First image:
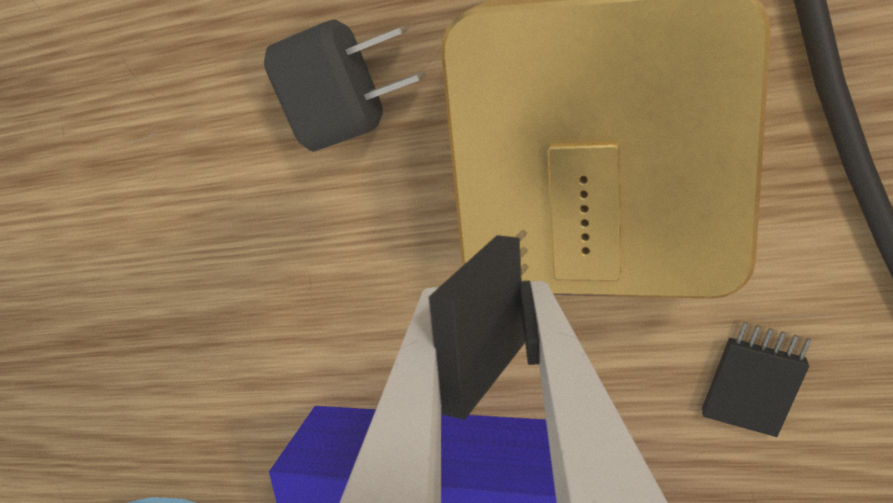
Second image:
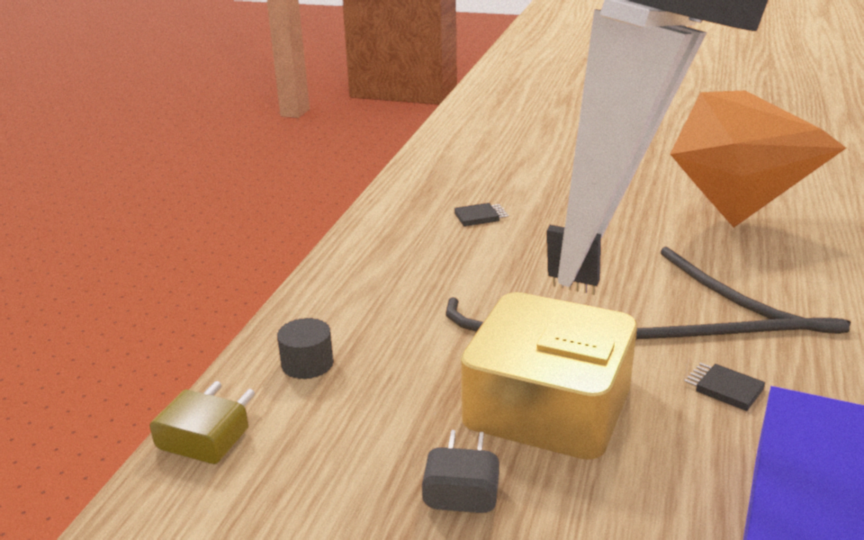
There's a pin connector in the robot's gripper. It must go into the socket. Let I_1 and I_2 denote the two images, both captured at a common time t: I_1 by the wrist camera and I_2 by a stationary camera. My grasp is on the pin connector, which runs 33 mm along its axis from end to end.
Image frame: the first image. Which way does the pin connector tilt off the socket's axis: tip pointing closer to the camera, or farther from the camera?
Closer

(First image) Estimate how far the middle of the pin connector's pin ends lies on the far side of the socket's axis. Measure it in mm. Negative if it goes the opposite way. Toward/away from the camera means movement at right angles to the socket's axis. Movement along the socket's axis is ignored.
2

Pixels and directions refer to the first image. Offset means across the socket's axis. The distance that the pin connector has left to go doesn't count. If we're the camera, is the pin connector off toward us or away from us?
away from us

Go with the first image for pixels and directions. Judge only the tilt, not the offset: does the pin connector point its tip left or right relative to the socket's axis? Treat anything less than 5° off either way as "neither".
Right

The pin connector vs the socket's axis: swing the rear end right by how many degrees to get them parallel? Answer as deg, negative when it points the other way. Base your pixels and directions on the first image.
13

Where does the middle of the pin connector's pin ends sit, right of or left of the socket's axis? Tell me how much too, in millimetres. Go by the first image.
Left, 8 mm

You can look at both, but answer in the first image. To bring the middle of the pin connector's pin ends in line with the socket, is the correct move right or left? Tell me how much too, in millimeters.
Right, 8 mm

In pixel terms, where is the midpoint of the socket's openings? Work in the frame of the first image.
(584, 216)

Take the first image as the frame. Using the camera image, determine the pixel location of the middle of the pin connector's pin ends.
(525, 274)

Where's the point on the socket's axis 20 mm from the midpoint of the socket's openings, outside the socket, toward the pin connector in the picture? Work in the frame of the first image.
(576, 250)

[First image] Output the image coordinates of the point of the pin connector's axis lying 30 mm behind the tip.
(455, 351)

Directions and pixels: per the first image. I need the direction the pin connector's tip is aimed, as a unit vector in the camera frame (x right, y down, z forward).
[0.47, -0.39, 0.80]

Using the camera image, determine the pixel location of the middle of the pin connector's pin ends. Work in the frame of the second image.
(573, 289)

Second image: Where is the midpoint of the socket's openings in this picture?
(575, 342)

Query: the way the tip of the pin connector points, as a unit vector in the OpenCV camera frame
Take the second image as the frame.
[0.11, 0.73, 0.67]

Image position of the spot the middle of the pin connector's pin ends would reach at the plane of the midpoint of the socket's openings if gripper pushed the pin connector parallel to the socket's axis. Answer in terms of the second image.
(569, 352)

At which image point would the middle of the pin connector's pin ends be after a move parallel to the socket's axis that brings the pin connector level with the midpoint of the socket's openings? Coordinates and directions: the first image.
(547, 215)

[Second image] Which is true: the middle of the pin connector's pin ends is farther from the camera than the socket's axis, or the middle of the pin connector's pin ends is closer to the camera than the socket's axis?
Closer

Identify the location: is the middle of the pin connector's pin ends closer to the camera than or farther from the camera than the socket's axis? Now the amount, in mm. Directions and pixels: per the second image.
Closer, 8 mm

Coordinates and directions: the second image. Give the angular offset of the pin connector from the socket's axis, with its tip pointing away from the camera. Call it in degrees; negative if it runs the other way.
13
